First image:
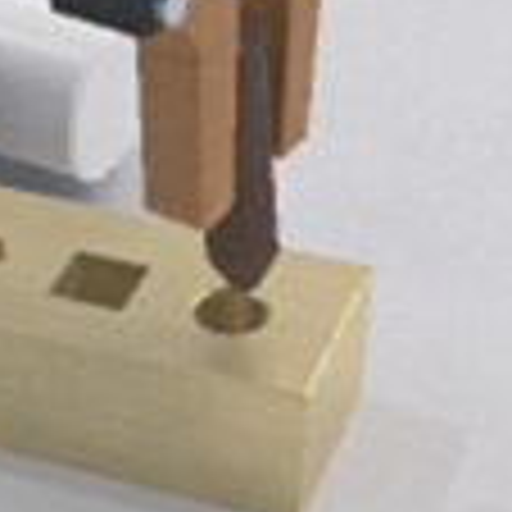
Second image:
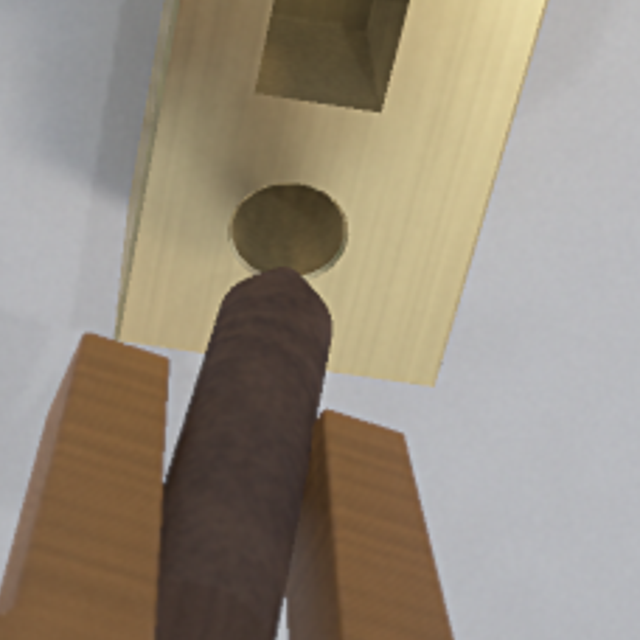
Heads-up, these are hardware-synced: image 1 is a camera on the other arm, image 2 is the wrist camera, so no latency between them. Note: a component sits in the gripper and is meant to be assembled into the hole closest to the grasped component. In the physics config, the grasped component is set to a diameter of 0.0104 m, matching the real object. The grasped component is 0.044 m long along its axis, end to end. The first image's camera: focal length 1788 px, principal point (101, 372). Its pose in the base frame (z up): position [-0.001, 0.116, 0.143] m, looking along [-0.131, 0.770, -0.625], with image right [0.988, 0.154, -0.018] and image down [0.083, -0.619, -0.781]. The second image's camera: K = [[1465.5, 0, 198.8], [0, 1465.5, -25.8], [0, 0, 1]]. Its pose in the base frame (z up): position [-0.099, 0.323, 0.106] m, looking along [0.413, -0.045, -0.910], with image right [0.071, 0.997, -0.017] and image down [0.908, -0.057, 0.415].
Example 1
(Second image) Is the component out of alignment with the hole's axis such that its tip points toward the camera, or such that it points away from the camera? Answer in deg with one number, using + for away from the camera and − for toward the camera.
5
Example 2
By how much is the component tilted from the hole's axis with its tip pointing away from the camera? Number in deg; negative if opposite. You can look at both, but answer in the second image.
5
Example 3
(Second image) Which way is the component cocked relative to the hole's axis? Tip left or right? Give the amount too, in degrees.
Right, 10 deg
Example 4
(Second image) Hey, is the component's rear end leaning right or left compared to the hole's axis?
Left
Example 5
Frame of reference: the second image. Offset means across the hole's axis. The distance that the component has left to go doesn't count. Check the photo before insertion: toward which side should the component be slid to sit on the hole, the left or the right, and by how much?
The right, 0.6 mm
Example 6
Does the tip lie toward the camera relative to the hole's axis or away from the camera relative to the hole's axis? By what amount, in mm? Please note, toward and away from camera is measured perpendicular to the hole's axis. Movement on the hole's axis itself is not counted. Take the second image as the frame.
Away, 2.0 mm
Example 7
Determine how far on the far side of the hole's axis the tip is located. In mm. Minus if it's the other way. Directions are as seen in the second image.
2.0
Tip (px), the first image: (245, 281)
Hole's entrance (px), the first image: (231, 310)
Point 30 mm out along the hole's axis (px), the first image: (237, 129)
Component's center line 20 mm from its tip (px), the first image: (235, 175)
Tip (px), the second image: (284, 286)
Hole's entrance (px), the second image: (288, 233)
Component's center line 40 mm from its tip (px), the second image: (206, 599)
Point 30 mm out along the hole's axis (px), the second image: (302, 454)
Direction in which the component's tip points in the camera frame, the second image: [0.19, -0.34, 0.92]
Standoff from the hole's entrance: 5.7 mm
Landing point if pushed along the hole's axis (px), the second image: (282, 251)
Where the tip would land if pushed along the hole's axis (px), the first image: (244, 314)
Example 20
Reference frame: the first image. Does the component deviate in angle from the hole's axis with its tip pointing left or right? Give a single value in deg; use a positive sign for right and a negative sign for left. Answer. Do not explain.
5
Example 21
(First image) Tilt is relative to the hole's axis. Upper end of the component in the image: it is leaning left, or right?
left
